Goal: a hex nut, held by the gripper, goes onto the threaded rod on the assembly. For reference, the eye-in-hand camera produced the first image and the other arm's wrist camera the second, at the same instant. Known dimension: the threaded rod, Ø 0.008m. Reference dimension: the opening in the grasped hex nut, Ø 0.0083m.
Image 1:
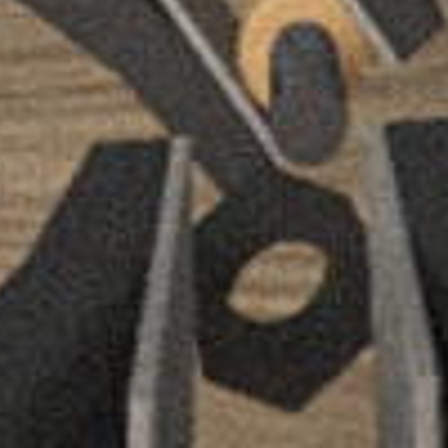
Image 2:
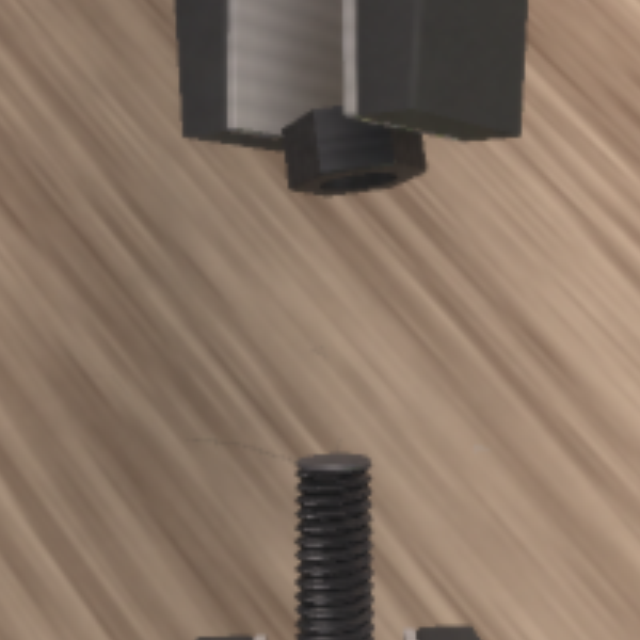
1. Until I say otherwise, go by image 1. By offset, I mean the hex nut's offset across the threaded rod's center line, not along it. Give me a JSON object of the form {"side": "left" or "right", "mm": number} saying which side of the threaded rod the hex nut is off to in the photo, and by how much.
{"side": "left", "mm": 4}

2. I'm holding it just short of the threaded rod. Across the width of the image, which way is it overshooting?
To the left.

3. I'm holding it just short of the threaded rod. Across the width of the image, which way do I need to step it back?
To the right.

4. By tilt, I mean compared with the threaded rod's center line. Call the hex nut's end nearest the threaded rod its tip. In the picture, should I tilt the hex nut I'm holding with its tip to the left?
No

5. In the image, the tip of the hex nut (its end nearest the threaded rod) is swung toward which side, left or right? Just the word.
left

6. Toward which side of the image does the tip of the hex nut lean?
Left
